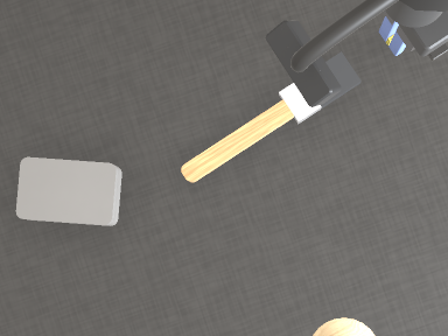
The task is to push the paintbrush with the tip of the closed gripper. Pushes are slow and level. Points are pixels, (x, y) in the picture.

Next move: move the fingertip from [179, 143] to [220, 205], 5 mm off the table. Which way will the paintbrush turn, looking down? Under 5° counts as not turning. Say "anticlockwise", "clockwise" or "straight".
anticlockwise
